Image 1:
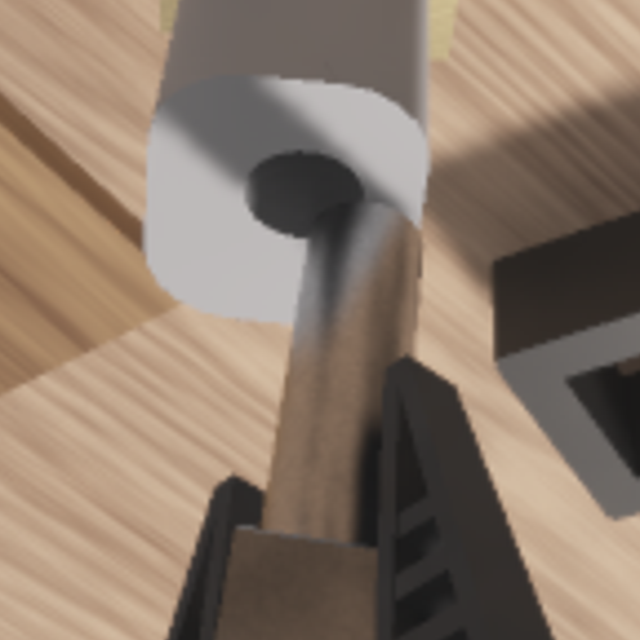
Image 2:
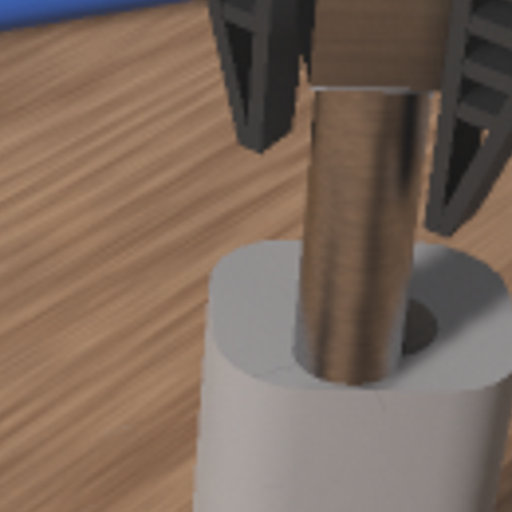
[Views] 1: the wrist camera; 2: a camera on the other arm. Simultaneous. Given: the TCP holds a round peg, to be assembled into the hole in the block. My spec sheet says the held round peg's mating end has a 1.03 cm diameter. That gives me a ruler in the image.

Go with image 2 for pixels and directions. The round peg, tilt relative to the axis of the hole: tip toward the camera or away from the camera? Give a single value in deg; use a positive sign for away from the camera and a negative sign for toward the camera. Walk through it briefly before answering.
If it were straight, the round peg would be seen about 53° from end-on
It's seen about 56° from end-on
Its rear end leans 56 - 53 = 3° away from the camera, so its tip points toward the camera
Final answer: -3

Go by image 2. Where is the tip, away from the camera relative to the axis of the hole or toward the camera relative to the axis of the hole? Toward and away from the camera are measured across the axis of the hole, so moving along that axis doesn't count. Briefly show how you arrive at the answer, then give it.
Image 2: tip at (346, 353), hole at (383, 323)
Image 1: tip at (365, 242), hole at (304, 195)
Let g be the gap along the axis, d the offset away from image 2's camera, and s the offset to the right in image 2
s ≈ -3.2 mm
In image 2 it looks -3.4 mm out along the axis: 0.8 g + 0.59 d + 0.01 s = -3.4
In image 1 it looks 5.9 mm across the axis (right is positive): -0.98 d + 0.19 s = 5.9
Solving: g = 0.7 mm, d = -6.6 mm
Final answer: toward

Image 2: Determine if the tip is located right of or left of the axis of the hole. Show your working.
Tip at (346, 353), hole at (383, 323)
Gap along the axis ≈ 0.7 mm
Pushed straight in, it lands at (345, 359)
Its miss has a component of 32.8 px left
Scale that way ≈ 10.39 px/mm
Offset = 32.8 / 10.39 = 3.2 mm
Final answer: left
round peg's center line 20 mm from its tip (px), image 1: (340, 448)
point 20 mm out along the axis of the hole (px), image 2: (406, 149)
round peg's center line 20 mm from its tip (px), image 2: (365, 170)
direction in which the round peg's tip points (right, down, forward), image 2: [-0.06, 0.84, 0.54]
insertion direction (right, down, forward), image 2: [-0.07, 0.81, 0.59]
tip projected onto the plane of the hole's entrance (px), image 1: (366, 236)
